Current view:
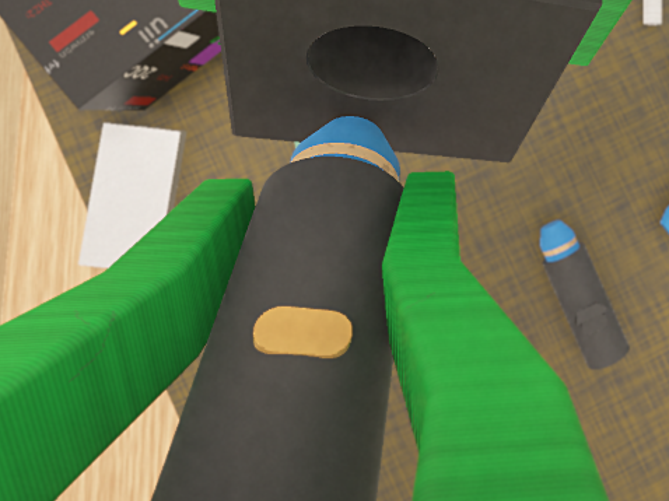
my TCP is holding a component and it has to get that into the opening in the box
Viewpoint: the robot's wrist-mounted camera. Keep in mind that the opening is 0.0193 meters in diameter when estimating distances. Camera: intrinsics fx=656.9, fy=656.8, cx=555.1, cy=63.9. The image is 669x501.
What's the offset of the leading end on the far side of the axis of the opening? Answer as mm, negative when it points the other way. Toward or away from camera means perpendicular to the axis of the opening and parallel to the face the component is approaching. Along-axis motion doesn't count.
15.6
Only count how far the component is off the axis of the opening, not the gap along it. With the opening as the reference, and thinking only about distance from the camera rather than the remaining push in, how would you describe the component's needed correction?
Closer to the camera
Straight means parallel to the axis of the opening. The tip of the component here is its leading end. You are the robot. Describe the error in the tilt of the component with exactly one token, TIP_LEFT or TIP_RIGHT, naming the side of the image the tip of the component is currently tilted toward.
TIP_RIGHT
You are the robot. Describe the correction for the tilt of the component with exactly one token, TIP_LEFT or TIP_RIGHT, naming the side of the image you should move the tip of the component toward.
TIP_LEFT
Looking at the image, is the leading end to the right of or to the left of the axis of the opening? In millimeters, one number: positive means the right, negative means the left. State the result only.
-1.7
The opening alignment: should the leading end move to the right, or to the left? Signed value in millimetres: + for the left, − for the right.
-1.7
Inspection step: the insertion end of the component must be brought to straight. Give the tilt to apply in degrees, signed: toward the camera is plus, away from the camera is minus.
16.0°
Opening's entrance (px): (373, 66)
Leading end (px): (353, 138)
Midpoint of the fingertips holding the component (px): (334, 214)
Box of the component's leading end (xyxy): [322, 116, 384, 159]
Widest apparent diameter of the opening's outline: 129 px
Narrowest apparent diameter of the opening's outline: 71 px
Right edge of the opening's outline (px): (436, 73)
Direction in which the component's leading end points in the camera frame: [-0.08, -0.62, 0.78]
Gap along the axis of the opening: 4.3 mm
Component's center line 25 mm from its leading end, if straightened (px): (332, 289)
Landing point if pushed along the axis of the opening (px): (356, 116)
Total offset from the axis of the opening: 15.7 mm
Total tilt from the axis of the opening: 16.4°
